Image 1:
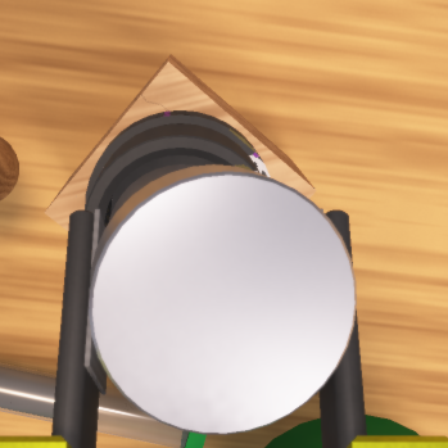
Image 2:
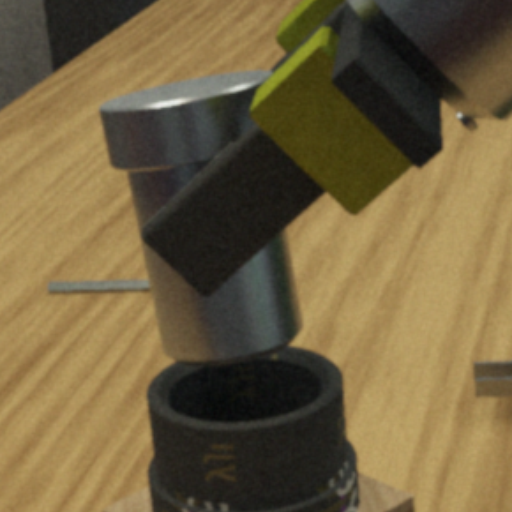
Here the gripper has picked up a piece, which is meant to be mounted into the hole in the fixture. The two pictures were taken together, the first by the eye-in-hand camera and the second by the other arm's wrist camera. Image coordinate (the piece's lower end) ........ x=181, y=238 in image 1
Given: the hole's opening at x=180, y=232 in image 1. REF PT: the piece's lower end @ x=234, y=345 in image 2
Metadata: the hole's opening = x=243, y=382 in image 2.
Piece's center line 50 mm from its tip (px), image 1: x=218, y=294
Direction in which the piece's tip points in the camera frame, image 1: [-0.15, -0.18, 0.97]
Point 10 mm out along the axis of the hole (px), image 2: x=240, y=342
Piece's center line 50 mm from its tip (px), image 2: x=192, y=125
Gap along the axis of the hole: 9.4 mm
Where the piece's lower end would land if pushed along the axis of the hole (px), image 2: x=237, y=382
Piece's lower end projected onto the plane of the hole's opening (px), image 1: x=181, y=226
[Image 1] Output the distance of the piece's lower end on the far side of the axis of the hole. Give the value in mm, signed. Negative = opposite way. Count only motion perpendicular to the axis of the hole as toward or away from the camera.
-1.4
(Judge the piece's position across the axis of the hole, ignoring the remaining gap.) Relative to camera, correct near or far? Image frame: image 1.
Far
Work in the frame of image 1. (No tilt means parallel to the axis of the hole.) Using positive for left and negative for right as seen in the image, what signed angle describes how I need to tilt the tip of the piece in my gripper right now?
-6°
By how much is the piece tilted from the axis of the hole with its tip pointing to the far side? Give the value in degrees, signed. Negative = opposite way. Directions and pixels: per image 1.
6
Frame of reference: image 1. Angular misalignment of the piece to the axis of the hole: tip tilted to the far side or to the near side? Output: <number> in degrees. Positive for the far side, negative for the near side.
6
